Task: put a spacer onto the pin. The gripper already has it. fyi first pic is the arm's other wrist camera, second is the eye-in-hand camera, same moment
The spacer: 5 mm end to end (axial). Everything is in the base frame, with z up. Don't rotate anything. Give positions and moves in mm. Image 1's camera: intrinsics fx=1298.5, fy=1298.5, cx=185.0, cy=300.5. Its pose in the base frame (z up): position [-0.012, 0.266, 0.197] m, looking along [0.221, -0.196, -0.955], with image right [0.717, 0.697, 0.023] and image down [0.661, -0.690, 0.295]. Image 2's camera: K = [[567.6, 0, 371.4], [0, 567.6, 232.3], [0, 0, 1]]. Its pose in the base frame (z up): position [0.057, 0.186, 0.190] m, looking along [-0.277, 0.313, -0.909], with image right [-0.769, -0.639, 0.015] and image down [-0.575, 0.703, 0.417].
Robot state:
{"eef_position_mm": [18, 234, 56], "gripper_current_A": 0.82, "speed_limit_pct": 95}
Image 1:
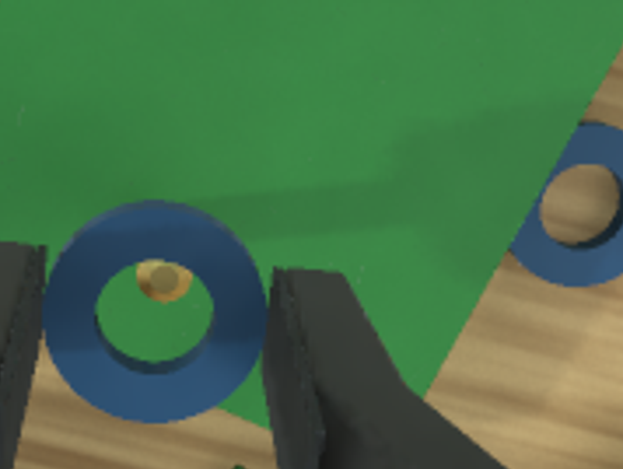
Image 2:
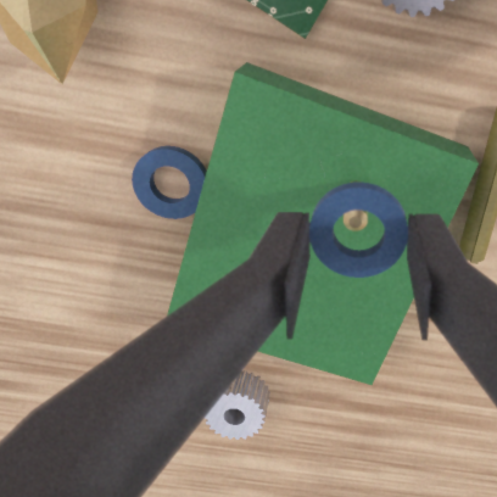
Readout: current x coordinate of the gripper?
18
